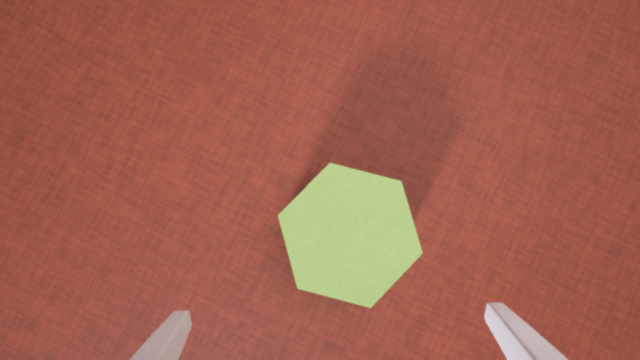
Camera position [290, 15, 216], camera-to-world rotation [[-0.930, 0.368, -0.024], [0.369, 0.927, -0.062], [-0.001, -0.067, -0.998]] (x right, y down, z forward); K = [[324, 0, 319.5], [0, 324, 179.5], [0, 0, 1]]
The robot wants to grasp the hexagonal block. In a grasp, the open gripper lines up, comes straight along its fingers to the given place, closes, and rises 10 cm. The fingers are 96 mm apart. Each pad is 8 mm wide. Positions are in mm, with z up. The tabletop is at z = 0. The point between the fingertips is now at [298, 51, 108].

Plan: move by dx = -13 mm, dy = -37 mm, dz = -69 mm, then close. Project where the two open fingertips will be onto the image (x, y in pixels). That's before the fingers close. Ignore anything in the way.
[240, 197] and [416, 193]

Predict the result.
It slips out of the fingers as they lift.
